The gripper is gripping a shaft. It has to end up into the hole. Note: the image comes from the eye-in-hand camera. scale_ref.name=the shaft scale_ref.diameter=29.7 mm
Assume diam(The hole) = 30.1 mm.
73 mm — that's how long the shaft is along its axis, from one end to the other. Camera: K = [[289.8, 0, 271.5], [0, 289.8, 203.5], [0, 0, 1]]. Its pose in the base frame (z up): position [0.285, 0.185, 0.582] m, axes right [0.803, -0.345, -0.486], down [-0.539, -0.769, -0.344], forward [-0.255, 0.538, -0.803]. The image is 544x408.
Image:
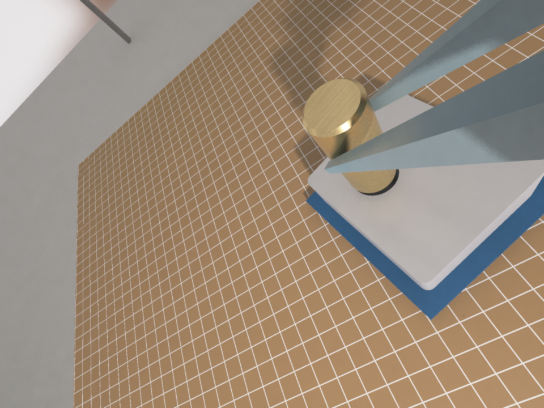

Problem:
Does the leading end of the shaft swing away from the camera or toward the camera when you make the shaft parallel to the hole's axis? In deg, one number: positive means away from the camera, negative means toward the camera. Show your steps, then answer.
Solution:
If it were straight, the shaft would be seen about 29° from end-on
It's seen about 28° from end-on
Its rear end leans 29 - 28 = 1° toward the camera, so its leading end points away from the camera
So: -1

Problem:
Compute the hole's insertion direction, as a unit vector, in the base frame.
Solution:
[0.00, 0.00, -1.00]

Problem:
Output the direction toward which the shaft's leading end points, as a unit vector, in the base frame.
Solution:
[0.04, 0.01, -1.00]

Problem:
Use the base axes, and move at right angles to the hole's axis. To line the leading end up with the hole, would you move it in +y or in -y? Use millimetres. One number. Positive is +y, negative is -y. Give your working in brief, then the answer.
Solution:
Move right ≈ 0.9 mm, along [0.99, -0.16, 0.00]
Move away from the camera ≈ 0.6 mm, along [0.16, 0.99, 0.00]
y: 0.9 × -0.16 + 0.6 × 0.99 = 0.4 mm
So: 0.4
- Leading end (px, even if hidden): (371, 172)
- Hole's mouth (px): (374, 174)
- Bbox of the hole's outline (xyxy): [351, 153, 399, 195]
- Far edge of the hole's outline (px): (365, 156)
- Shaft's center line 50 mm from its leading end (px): (347, 132)
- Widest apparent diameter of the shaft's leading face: 43 px
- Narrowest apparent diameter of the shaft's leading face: 36 px
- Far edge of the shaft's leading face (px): (364, 156)
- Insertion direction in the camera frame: [0.49, 0.34, 0.80]
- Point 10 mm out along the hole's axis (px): (370, 167)
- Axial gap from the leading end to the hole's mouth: 4.9 mm
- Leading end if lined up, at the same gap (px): (372, 170)
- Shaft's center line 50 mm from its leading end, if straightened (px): (350, 128)
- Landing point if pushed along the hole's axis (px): (373, 175)
